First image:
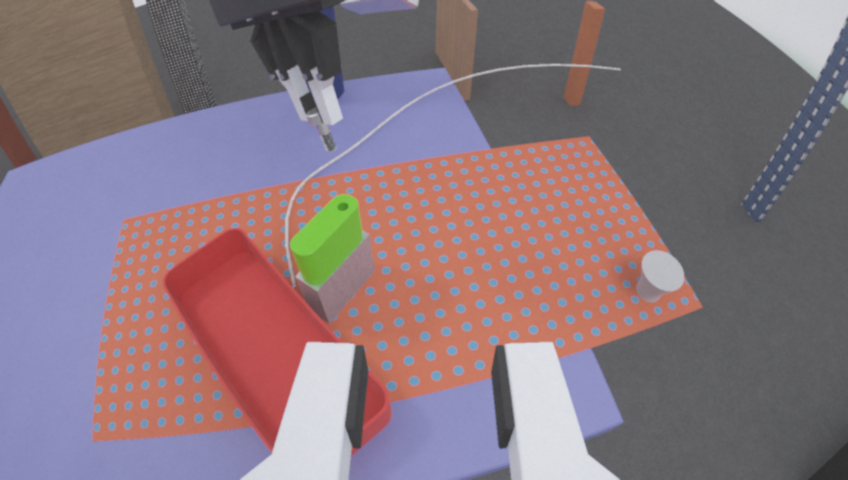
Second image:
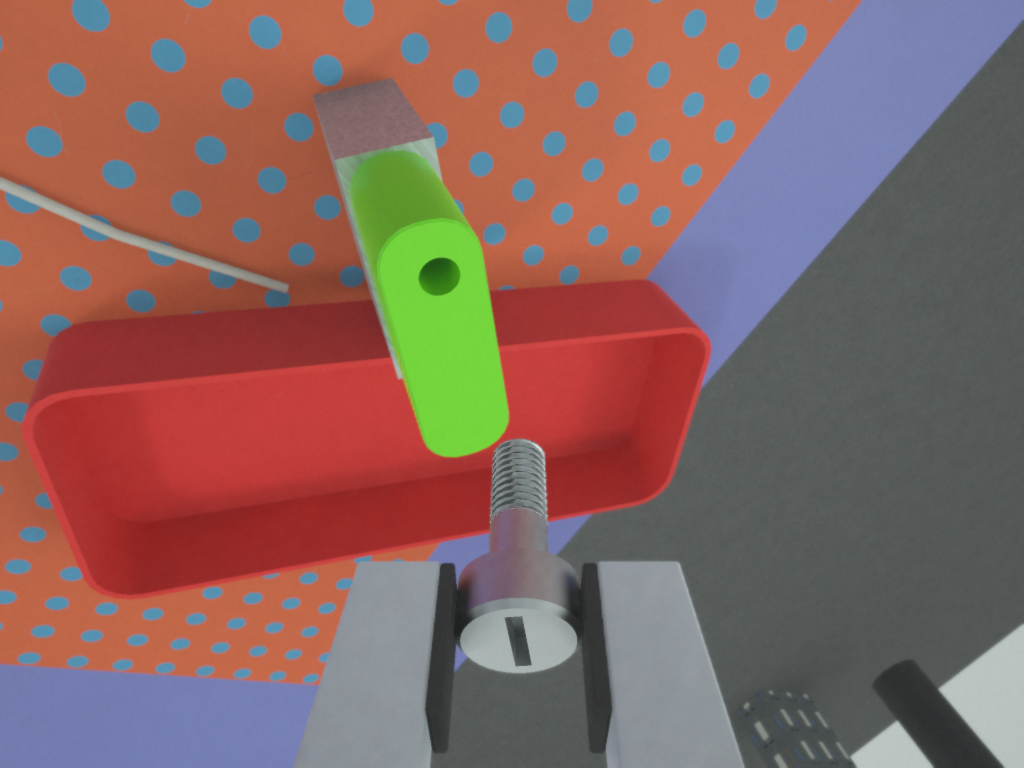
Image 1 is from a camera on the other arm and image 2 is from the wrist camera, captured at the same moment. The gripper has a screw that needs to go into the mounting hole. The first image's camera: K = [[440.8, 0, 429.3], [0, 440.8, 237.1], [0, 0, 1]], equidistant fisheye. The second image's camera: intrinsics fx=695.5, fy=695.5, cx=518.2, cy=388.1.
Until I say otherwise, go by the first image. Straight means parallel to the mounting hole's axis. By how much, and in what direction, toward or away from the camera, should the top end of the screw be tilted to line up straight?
15° toward the camera

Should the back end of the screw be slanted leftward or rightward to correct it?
It should be slanted rightward.

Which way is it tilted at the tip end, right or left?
right

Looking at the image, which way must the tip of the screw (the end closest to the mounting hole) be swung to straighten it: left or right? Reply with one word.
left

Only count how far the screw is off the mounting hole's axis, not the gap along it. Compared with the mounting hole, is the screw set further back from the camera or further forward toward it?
Further back
